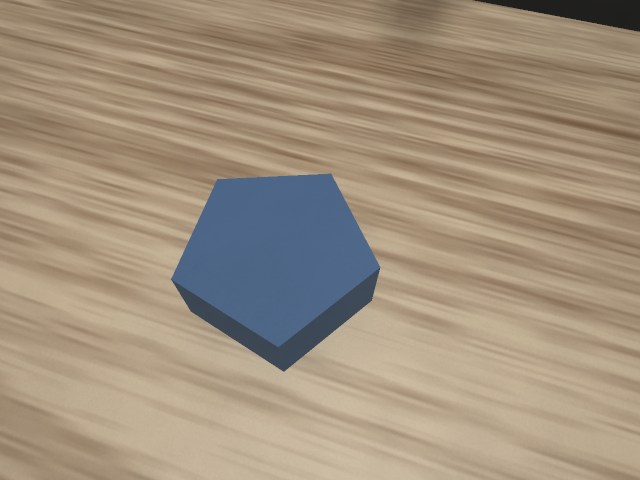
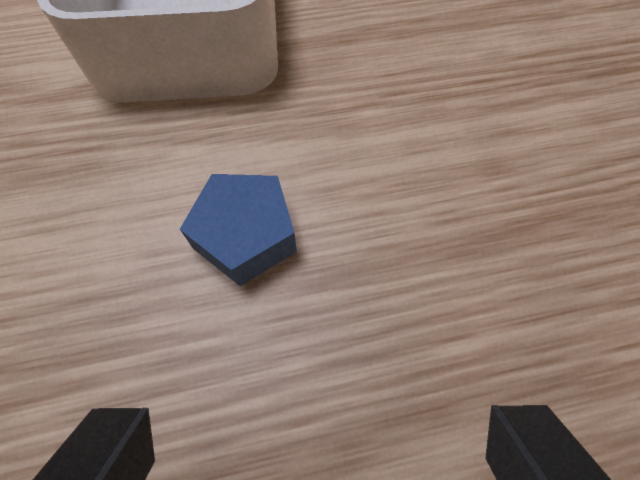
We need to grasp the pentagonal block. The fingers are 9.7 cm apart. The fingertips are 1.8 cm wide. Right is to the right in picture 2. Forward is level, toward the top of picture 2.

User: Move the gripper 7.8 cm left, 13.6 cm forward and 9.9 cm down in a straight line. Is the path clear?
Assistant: No.
